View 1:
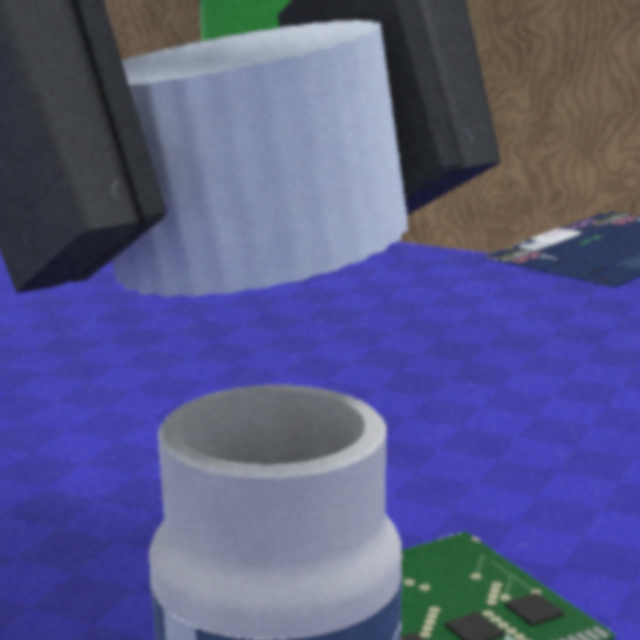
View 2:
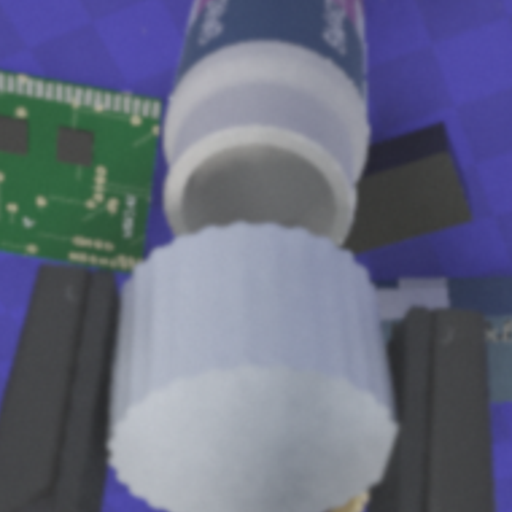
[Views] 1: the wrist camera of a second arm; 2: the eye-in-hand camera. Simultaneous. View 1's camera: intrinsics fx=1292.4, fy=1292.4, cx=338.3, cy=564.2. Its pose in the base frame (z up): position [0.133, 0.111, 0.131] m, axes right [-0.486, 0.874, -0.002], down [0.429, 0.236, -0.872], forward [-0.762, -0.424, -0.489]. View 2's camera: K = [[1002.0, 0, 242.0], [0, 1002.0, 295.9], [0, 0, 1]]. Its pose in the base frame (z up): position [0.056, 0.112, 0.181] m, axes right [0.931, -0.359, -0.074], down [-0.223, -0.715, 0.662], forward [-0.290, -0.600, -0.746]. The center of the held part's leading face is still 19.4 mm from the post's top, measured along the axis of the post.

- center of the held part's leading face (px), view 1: [261, 248]
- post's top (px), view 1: [272, 425]
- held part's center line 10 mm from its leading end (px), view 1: [242, 149]
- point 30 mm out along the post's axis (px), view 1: [264, 143]
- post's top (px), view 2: [258, 209]
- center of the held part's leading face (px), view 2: [247, 315]
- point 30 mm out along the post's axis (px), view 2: [241, 374]
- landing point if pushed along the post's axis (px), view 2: [257, 216]
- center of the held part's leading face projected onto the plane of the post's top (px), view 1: [266, 422]
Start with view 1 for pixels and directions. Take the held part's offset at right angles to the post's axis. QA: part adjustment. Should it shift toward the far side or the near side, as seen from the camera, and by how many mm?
Near side, 1 mm
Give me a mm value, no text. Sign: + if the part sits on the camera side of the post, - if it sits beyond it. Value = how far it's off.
-1
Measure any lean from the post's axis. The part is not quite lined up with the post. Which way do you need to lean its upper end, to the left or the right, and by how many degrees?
To the right, 9°
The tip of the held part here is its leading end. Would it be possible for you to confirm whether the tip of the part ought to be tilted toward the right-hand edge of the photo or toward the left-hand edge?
It ought to be tilted toward the left-hand edge.
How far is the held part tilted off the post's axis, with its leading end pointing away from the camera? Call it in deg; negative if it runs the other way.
-2
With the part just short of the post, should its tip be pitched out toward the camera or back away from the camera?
Back away from the camera
